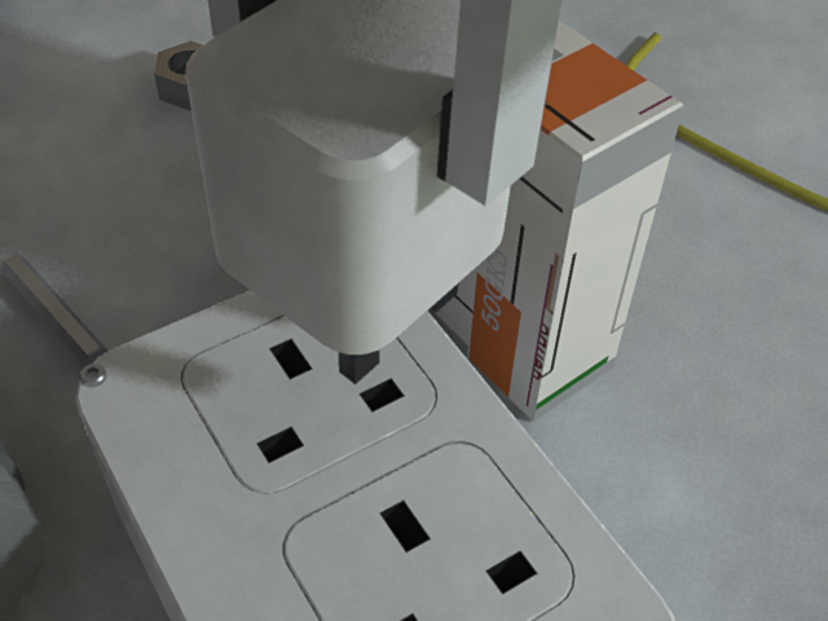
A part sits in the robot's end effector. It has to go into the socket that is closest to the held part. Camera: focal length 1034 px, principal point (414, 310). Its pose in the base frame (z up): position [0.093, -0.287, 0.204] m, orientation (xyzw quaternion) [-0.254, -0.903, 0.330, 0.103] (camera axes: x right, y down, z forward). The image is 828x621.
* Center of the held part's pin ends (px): (362, 306)
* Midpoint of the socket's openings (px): (308, 384)
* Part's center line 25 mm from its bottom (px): (361, 212)
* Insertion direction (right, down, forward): [-0.02, 0.65, 0.76]
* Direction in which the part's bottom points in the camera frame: [-0.04, 0.63, 0.78]
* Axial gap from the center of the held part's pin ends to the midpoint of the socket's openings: 16 mm
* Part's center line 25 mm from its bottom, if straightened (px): (359, 209)
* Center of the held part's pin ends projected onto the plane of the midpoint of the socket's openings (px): (363, 359)
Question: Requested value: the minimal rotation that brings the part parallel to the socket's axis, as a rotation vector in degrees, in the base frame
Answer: [2, 0, 0]
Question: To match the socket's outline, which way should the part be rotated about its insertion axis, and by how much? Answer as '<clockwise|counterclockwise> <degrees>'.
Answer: clockwise 17
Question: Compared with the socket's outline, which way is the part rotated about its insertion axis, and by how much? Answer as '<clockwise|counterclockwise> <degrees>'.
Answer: counterclockwise 17
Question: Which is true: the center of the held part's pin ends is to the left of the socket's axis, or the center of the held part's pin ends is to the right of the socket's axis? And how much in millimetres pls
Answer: 11 mm right
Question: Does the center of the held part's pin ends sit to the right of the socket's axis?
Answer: Yes
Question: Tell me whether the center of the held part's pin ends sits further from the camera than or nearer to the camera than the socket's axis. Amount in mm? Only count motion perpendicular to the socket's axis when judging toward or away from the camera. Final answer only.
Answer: 5 mm further
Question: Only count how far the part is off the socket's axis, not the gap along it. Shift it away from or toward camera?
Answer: Toward
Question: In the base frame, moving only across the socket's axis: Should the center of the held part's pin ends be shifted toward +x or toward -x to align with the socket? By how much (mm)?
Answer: 12 mm +x
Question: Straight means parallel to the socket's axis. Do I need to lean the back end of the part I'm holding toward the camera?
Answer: No.
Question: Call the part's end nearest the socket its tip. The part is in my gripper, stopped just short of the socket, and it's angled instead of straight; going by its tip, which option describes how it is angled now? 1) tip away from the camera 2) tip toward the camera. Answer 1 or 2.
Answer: 1
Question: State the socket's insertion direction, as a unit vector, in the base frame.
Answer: [0.00, 0.00, -1.00]
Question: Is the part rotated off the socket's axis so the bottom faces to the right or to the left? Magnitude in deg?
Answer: 1° left
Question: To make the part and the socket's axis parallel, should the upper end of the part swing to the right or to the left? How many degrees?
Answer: 1° left
